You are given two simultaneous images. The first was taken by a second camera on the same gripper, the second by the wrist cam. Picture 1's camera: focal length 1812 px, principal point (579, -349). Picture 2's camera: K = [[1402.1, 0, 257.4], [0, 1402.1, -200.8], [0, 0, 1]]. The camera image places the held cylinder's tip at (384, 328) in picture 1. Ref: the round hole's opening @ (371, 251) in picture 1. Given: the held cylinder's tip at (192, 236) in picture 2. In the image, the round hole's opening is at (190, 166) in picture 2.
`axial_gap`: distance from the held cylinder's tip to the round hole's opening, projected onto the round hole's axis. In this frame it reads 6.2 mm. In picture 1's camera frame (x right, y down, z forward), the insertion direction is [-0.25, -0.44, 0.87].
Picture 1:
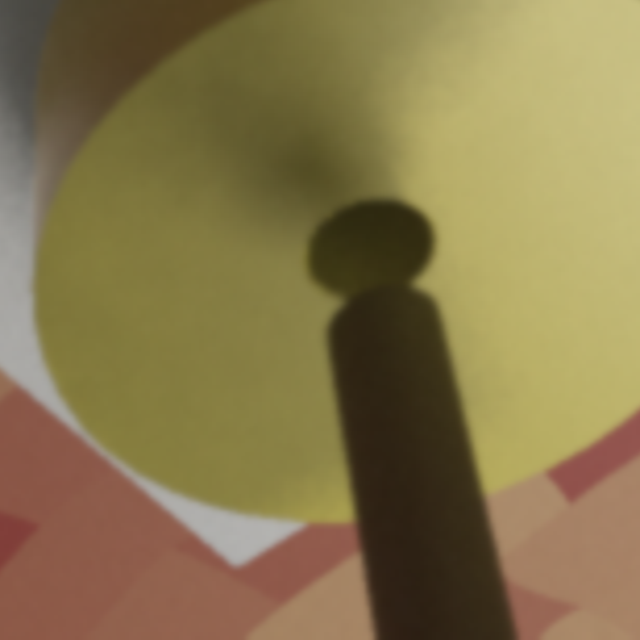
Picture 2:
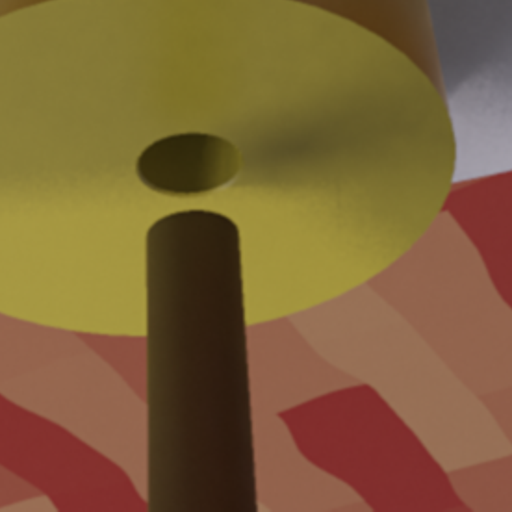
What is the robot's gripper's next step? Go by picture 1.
It's lined up and straight, so slide it straight in.

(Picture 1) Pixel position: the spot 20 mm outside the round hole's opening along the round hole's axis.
(427, 531)

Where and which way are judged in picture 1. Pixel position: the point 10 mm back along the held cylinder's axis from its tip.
(412, 470)

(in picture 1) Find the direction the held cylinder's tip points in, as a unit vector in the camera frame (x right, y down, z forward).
[-0.25, -0.43, 0.87]

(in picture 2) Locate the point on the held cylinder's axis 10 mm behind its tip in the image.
(197, 367)

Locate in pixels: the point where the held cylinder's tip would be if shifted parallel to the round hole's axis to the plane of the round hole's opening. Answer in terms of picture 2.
(190, 164)

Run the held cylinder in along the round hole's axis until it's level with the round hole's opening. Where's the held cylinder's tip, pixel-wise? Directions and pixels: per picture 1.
(368, 251)
